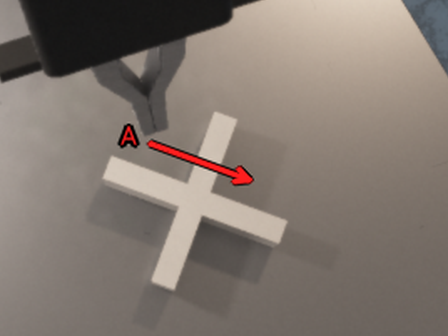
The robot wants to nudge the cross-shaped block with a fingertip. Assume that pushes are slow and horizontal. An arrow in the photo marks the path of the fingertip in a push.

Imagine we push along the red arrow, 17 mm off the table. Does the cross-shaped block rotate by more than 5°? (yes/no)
yes
